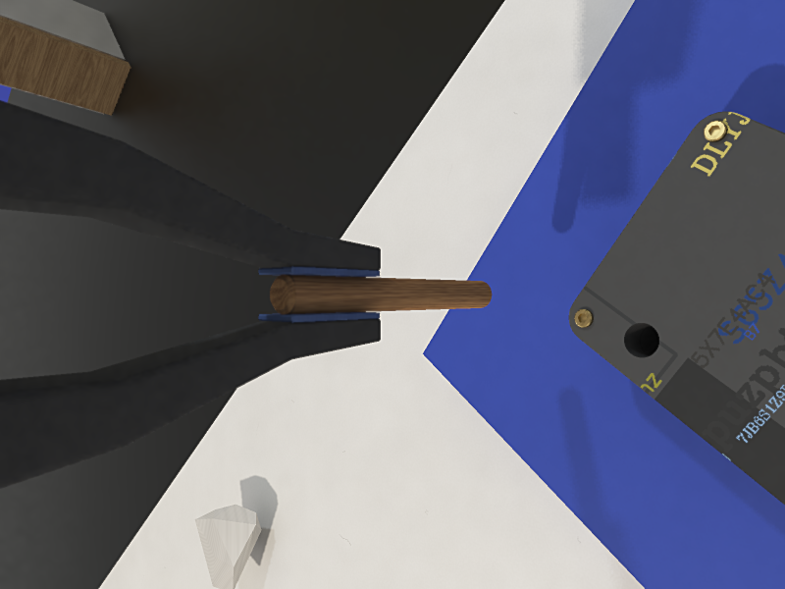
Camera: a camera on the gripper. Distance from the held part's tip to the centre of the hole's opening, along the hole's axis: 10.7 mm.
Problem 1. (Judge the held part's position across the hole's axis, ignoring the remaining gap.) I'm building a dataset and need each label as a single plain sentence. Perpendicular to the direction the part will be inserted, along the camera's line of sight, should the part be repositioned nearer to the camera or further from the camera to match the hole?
It should be repositioned nearer to the camera.

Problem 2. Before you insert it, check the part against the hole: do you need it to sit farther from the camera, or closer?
Closer

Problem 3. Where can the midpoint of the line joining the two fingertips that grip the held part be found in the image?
(363, 294)

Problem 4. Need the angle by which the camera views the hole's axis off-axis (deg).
21 deg

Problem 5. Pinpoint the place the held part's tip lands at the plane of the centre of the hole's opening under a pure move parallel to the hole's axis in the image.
(502, 297)

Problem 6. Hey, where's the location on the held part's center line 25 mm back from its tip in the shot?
(429, 294)

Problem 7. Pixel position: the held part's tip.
(481, 294)

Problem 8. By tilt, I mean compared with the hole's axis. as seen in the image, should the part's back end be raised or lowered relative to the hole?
it should be raised.

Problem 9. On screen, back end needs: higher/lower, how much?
Higher, 4°

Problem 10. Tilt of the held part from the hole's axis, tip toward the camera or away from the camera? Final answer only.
Away

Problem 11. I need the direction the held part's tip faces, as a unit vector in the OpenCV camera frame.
[0.65, 0.00, 0.76]

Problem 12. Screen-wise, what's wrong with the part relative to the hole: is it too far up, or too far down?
It's too far up on the screen.

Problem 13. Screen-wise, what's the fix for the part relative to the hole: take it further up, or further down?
Take it further down on the screen.

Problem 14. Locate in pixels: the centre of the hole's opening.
(641, 340)
